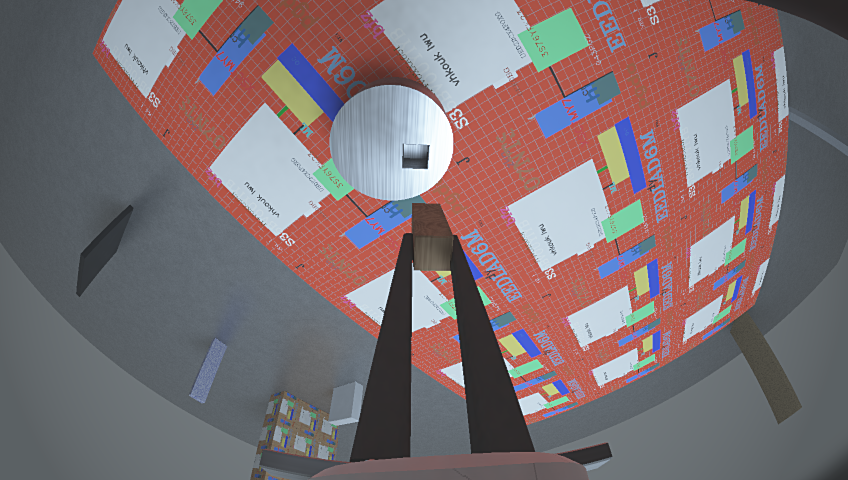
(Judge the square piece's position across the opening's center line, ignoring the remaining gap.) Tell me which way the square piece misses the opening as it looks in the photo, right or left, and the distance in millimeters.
Right, 6 millimeters
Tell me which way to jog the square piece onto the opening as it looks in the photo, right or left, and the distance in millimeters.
Left, 6 millimeters
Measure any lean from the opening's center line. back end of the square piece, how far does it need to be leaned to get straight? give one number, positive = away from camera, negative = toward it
+16°
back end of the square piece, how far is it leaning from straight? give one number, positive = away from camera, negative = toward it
-16°
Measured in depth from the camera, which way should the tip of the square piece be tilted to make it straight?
Toward the camera
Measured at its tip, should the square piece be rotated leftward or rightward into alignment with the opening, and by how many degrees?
Rightward, 2°
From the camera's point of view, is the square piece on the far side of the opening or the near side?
The far side
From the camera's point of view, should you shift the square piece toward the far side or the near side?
The near side
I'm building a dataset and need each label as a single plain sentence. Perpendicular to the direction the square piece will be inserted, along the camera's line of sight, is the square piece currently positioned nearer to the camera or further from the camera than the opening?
It is positioned further from the camera.
